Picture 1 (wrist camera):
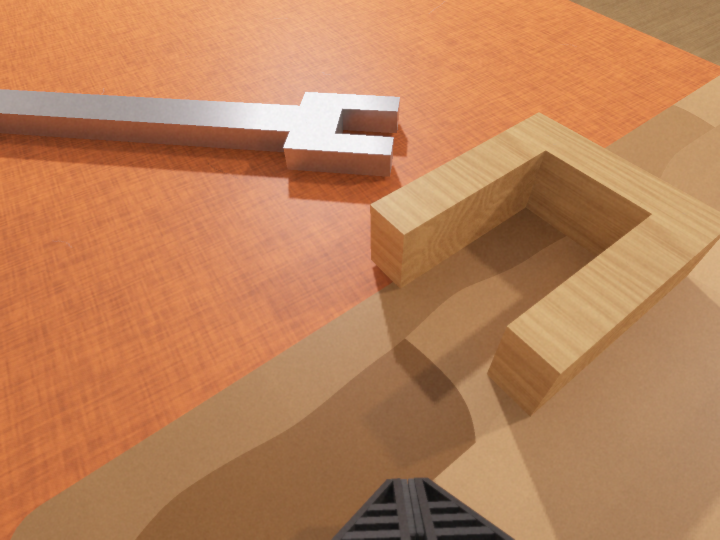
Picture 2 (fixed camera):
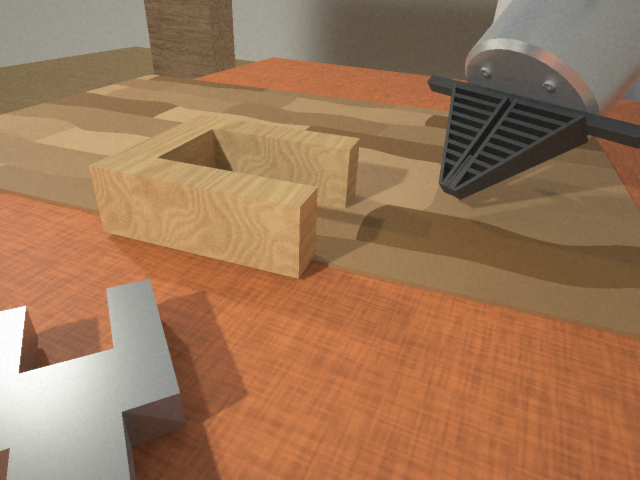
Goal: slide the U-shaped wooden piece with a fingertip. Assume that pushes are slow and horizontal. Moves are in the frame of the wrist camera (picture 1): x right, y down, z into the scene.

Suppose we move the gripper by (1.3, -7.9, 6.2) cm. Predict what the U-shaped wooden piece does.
It slides, and turns clockwise by about 10° (seen from above).

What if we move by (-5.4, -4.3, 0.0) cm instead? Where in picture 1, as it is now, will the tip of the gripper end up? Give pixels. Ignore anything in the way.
(206, 330)
